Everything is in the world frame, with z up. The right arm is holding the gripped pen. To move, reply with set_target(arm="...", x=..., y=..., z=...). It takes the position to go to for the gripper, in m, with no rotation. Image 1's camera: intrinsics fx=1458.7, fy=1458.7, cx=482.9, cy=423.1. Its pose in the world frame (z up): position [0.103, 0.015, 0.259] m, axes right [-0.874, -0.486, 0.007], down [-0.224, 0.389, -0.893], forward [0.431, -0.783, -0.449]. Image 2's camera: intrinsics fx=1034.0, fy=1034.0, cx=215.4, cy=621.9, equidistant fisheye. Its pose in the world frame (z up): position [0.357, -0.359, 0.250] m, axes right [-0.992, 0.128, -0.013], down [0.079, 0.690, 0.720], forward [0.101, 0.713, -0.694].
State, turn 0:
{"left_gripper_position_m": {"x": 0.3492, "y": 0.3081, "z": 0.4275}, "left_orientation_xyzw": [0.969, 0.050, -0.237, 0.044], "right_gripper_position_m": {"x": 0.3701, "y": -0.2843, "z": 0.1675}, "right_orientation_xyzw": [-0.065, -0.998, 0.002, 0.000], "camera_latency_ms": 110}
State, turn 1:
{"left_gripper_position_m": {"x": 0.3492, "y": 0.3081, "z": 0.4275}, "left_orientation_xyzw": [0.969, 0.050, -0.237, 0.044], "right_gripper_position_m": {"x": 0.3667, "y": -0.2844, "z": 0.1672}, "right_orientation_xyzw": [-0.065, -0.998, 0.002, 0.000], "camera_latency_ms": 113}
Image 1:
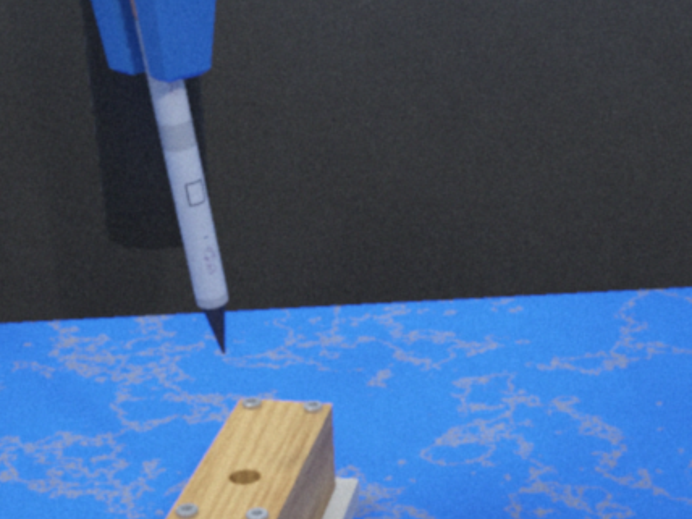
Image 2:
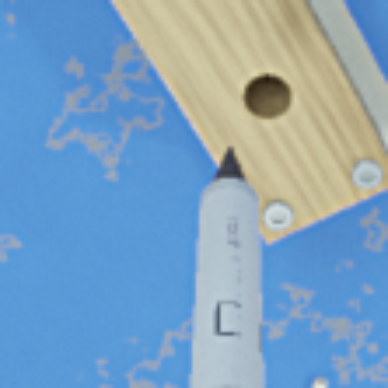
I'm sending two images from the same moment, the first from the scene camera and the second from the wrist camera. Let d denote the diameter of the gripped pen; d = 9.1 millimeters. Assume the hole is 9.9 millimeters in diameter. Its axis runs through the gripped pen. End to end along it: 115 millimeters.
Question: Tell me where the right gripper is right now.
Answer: {"x": 0.3667, "y": -0.2844, "z": 0.1672}

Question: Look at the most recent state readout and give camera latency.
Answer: 113 ms

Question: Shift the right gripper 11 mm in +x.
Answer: set_target(arm="right", x=0.3777, y=-0.2844, z=0.1672)
